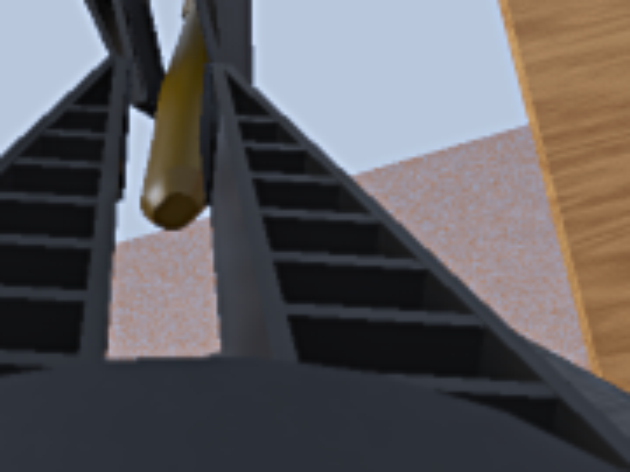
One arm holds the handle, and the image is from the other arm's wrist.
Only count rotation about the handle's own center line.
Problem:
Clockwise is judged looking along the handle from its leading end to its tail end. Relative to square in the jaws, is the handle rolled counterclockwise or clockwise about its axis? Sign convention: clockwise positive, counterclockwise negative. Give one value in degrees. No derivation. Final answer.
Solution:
-26
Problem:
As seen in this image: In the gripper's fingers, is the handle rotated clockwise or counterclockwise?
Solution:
Counterclockwise
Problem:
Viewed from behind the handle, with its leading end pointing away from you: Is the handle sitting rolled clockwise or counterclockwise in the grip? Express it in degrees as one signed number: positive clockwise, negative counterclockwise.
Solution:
26
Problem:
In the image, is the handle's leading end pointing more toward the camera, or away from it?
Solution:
Toward
